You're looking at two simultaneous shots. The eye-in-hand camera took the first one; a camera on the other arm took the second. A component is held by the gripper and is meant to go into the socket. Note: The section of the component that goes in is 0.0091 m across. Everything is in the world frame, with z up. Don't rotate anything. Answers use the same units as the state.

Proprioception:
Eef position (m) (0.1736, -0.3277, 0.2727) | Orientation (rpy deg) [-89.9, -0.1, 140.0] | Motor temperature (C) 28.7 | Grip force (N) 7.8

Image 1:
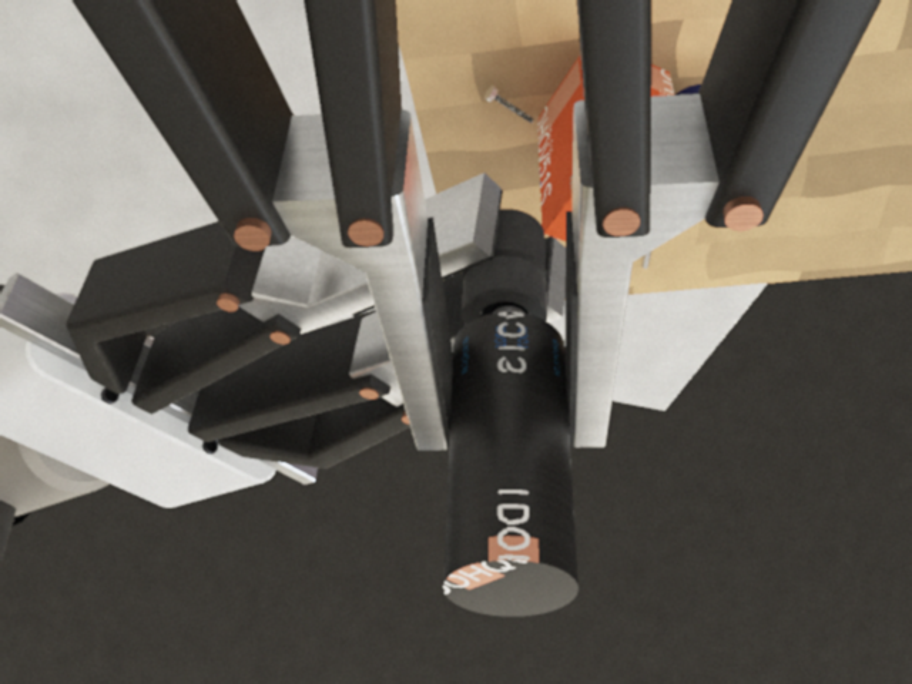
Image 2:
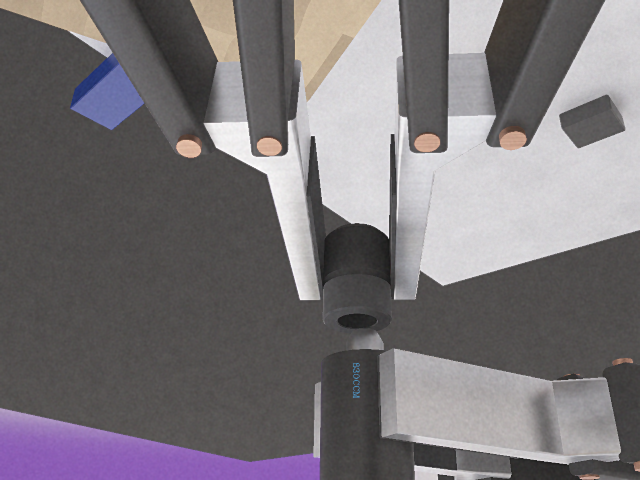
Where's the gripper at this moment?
(0.1736, -0.3277, 0.2727)
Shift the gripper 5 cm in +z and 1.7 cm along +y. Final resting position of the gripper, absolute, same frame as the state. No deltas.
(0.1736, -0.3107, 0.3227)
